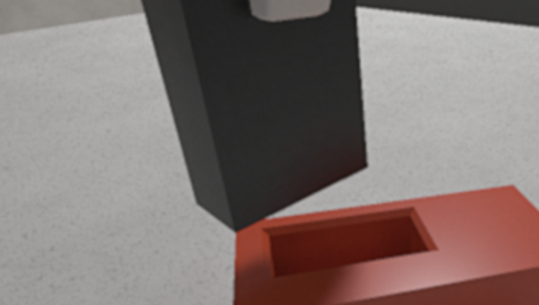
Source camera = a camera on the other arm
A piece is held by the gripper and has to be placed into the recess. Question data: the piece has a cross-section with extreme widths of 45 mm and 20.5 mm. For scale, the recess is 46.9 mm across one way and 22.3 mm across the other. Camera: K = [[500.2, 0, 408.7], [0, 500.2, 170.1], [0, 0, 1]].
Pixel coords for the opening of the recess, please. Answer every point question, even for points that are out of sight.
(347, 239)
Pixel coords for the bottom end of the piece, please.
(287, 186)
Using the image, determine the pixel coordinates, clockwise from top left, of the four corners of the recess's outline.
(268, 230), (410, 210), (430, 247), (270, 274)
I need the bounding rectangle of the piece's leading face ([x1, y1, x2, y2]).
[200, 151, 364, 233]
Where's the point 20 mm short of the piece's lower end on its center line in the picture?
(276, 123)
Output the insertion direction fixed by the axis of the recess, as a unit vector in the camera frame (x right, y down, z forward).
[-0.01, 0.89, 0.45]
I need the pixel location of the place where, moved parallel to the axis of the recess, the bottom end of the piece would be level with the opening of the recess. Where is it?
(293, 241)
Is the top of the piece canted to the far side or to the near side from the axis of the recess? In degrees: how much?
Near side, 2°
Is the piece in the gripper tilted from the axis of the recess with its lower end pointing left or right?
Right
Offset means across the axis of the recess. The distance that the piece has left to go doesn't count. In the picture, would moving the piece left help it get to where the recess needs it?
No
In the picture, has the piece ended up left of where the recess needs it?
Yes
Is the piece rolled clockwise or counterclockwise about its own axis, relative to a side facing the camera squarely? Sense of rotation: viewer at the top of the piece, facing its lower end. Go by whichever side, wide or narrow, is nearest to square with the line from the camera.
Counterclockwise
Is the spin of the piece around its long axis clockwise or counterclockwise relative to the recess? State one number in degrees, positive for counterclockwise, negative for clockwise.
31
